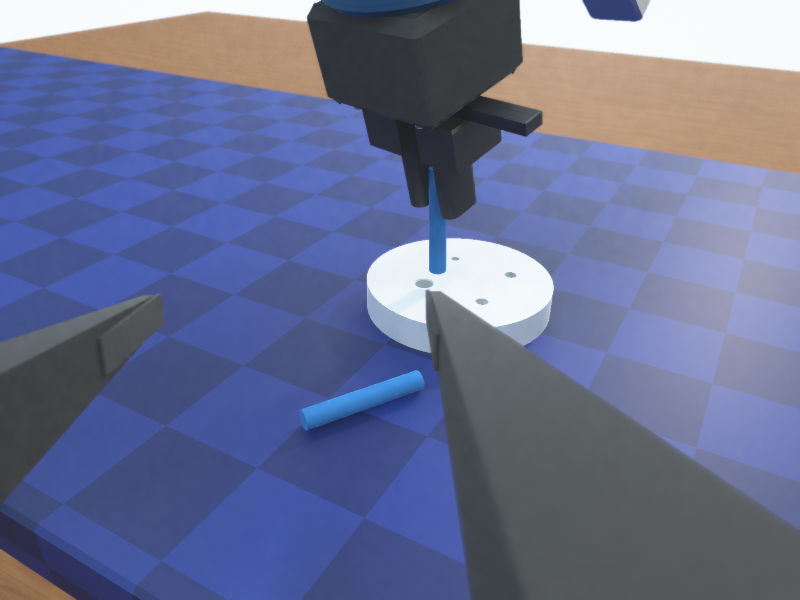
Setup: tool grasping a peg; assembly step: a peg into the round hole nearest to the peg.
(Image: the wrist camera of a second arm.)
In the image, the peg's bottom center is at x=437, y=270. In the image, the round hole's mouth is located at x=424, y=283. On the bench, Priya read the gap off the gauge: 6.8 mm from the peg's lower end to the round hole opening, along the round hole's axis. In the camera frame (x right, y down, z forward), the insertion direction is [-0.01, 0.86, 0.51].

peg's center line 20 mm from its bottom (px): x=437, y=232
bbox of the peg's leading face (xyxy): [429, 266, 446, 274]
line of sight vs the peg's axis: 61°
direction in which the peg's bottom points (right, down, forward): [0.03, 0.85, 0.52]
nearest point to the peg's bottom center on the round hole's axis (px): x=424, y=270
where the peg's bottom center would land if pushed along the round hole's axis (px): x=437, y=282
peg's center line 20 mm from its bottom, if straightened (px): x=439, y=232
